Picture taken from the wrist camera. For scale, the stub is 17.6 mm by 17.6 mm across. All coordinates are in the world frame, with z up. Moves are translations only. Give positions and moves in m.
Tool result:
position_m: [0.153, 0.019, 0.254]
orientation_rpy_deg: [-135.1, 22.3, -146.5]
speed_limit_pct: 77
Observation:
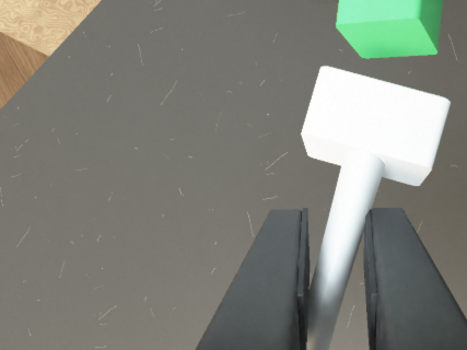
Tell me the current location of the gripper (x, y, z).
[0.153, 0.019, 0.254]
